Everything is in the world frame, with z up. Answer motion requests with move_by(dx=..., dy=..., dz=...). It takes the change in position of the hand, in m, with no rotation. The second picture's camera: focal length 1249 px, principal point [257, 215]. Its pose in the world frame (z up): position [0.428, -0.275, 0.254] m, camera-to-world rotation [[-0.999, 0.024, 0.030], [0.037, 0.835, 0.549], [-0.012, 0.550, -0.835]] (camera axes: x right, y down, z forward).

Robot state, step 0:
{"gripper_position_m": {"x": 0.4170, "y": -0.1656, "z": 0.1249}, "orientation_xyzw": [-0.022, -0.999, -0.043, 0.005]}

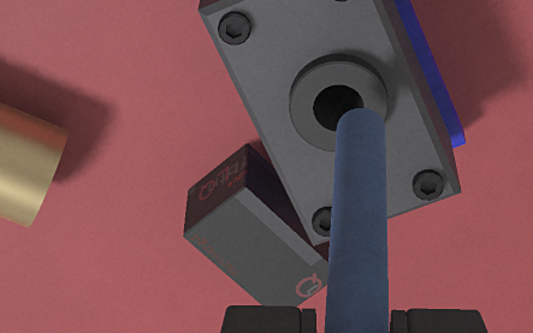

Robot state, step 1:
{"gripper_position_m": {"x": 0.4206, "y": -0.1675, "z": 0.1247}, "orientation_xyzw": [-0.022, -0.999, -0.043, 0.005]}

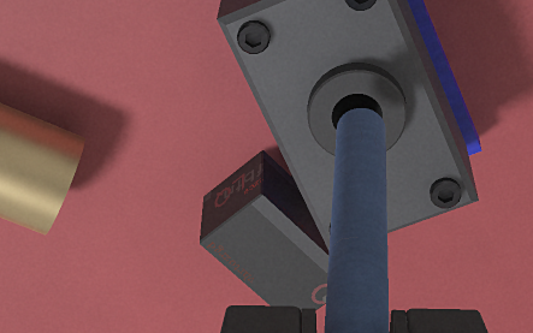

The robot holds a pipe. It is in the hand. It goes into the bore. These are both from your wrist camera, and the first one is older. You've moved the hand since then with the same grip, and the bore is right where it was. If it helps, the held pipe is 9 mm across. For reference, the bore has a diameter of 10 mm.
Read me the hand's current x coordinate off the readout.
0.4206
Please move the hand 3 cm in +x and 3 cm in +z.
move_by(dx=0.0300, dy=0.0000, dz=0.0300)
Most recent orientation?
[-0.022, -0.999, -0.043, 0.005]
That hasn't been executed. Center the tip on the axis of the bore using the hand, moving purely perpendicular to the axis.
move_by(dx=0.0004, dy=0.0032, dz=0.0002)
